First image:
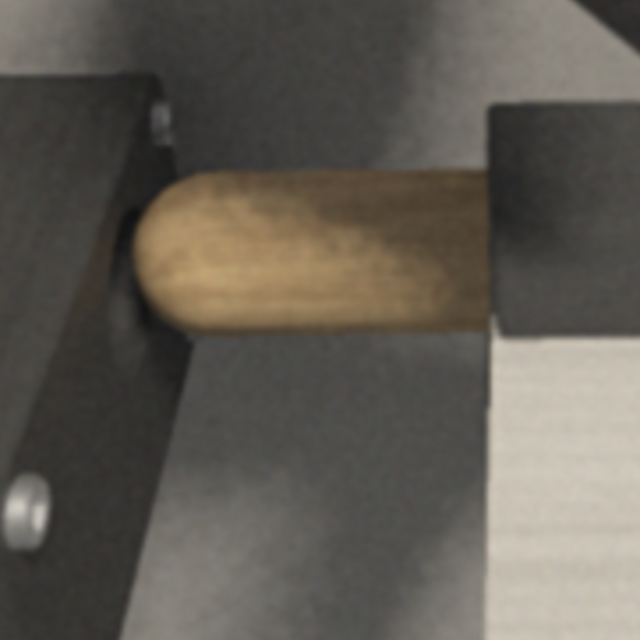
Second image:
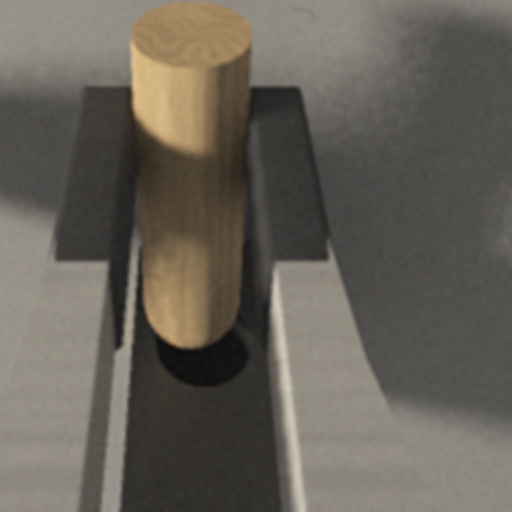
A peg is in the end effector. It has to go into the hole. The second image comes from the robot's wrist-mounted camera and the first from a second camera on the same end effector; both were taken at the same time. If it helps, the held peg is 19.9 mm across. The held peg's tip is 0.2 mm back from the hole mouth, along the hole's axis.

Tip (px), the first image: (137, 255)
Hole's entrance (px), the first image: (132, 291)
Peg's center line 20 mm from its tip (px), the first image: (301, 252)
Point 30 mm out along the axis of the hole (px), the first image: (380, 289)
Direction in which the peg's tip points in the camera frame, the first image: [-1.00, 0.02, -0.01]
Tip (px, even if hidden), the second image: (191, 325)
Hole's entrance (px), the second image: (203, 341)
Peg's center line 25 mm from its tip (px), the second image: (191, 244)
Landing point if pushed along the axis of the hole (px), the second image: (191, 325)
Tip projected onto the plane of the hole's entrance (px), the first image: (135, 255)

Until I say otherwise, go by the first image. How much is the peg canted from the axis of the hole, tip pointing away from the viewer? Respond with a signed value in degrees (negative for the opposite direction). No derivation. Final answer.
0

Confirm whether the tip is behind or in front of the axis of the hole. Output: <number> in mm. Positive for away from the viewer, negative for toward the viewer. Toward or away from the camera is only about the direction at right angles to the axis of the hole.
+1.1

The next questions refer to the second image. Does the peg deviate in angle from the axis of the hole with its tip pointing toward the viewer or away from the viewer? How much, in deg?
1 degree toward

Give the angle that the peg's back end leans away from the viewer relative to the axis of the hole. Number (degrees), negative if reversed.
+1
